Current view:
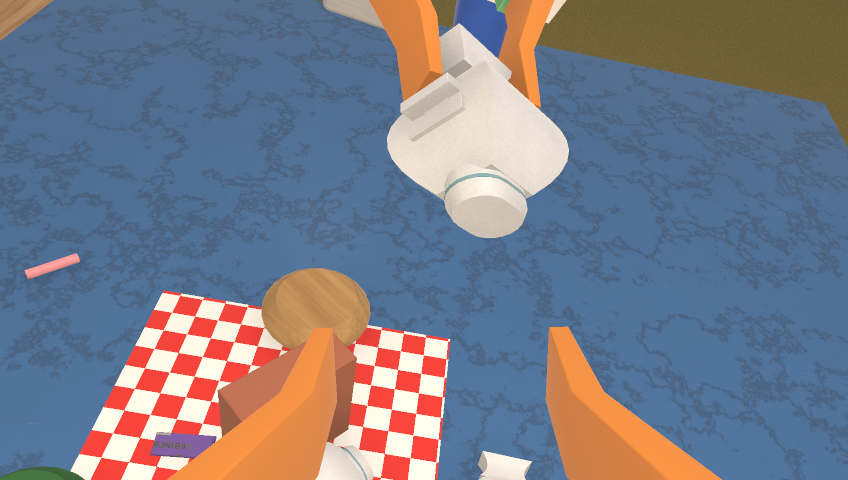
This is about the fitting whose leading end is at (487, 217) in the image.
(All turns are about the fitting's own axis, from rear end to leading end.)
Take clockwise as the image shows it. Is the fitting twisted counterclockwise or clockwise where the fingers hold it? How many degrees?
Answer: 23° clockwise
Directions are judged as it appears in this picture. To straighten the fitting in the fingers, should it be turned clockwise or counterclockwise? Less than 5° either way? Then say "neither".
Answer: Counterclockwise
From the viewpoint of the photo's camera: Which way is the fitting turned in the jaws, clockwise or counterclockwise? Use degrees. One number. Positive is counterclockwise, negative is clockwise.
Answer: -23
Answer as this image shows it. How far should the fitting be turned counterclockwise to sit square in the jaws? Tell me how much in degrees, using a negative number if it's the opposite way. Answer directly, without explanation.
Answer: 23
